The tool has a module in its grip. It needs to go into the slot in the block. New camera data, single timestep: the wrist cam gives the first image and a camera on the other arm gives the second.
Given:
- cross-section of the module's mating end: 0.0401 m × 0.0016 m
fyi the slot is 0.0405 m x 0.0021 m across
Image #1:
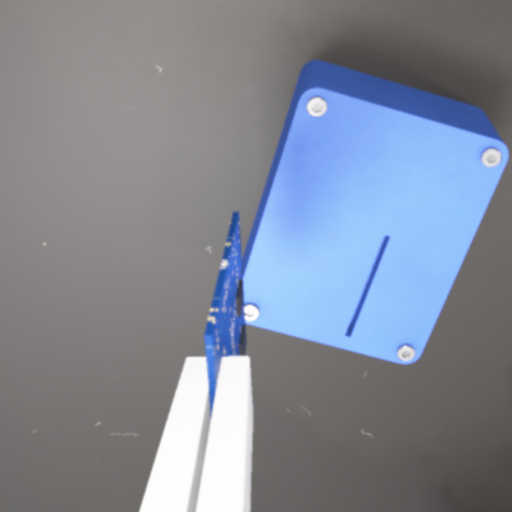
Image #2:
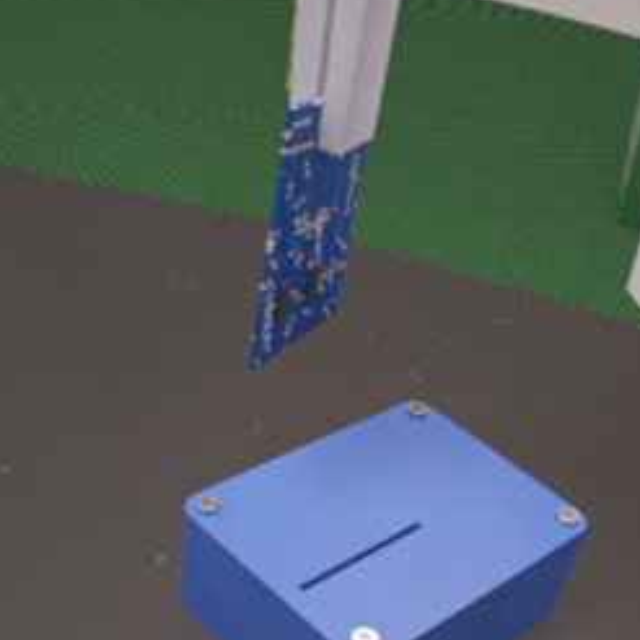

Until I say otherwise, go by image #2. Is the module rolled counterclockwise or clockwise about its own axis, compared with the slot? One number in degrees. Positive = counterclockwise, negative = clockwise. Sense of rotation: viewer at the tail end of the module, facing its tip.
18
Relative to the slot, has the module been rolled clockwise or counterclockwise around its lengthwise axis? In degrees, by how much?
Counterclockwise, 18°
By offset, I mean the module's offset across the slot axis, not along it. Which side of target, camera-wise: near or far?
Far.
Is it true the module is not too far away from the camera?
No
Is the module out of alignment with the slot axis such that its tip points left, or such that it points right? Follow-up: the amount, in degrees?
Left, 2°
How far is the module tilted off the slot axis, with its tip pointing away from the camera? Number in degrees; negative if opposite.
-3
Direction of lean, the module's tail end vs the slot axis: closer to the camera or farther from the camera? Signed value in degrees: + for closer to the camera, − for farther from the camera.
-3
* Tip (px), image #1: (240,277)
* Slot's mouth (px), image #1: (366,287)
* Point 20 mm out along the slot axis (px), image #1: (371,322)
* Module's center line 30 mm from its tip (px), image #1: (230,334)
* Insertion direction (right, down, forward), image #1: [0.02, -0.41, 0.91]
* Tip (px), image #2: (294,340)
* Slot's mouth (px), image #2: (363,555)
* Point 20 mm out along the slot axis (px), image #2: (376,489)
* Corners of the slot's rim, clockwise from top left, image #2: (296,586), (417,521), (423,526), (302,591)
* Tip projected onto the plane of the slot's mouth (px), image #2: (280,446)
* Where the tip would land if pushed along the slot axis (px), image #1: (248,223)
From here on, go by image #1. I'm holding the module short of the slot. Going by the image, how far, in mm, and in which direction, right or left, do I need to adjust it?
38.3 mm, right
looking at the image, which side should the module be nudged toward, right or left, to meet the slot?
right
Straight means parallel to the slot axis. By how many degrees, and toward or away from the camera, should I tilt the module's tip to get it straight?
4 degrees, toward the camera.
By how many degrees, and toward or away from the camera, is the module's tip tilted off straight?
4 degrees, away from the camera.
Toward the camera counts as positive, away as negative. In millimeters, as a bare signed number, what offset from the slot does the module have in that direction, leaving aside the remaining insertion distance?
23.4
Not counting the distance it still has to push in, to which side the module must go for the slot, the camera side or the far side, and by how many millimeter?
To the far side, 23.4 mm.
